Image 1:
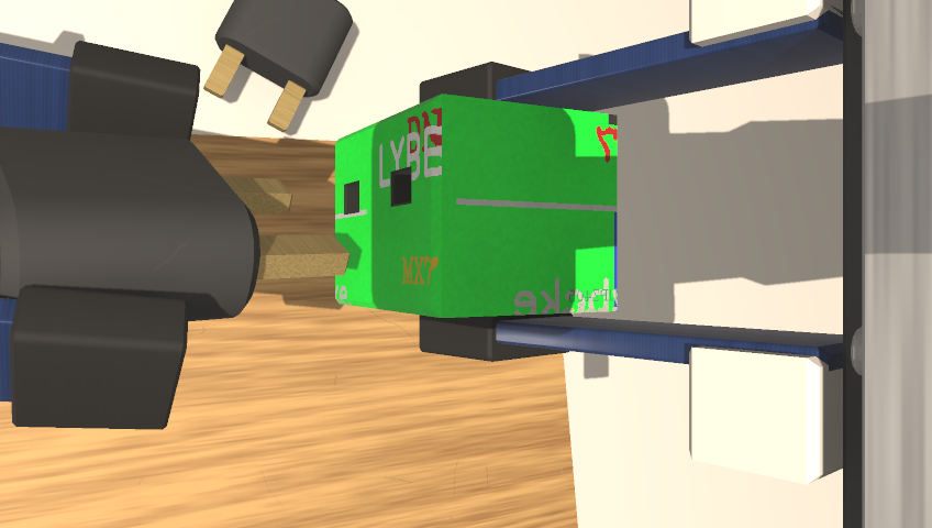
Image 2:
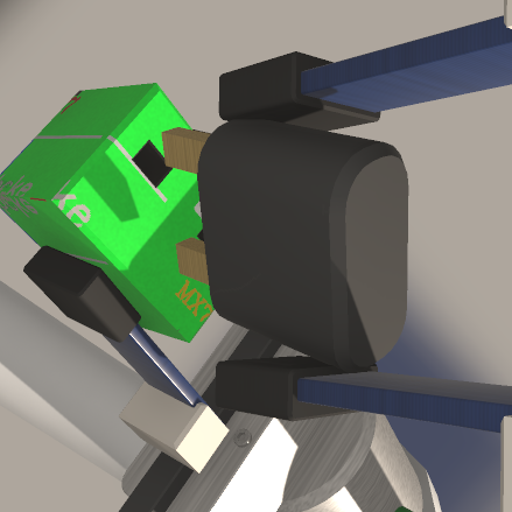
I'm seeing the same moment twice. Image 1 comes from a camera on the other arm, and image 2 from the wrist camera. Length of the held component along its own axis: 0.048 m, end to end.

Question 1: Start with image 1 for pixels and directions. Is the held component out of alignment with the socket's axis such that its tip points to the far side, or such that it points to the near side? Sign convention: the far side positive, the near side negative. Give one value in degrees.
+10
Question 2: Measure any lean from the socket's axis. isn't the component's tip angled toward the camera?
no
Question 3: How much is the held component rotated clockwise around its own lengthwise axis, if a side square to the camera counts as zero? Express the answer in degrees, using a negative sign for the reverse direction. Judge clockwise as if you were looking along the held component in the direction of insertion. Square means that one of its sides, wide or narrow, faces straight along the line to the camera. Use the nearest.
+27
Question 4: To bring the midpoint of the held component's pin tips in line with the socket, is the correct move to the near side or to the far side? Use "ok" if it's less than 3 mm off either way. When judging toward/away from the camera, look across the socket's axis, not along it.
near side
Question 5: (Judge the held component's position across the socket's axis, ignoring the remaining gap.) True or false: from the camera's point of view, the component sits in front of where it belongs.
False
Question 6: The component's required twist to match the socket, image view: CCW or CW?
CCW
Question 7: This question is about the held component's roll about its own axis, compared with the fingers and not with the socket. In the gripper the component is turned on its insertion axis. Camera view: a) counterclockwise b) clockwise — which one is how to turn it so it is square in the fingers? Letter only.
b
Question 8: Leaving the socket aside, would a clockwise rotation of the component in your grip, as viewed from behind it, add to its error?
No
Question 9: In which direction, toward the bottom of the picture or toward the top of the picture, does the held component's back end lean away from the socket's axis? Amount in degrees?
down, 1 degree
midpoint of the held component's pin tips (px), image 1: (311, 223)
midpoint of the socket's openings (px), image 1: (374, 193)
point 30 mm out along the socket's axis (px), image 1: (187, 183)
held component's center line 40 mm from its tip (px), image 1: (46, 224)
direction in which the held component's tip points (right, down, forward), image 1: [0.78, -0.03, 0.63]
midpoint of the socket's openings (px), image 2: (185, 202)
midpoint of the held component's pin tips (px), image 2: (177, 201)
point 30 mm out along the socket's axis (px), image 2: (282, 212)
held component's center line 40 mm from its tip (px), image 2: (339, 253)
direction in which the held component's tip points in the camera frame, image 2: [-0.72, -0.27, 0.64]
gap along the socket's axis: 9.0 mm
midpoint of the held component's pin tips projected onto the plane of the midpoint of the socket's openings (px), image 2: (151, 199)
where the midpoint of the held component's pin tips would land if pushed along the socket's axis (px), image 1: (360, 225)
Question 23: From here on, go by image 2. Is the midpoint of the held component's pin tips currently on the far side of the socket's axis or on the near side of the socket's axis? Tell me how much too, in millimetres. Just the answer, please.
near side, 8.1 mm
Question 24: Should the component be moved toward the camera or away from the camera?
away from the camera
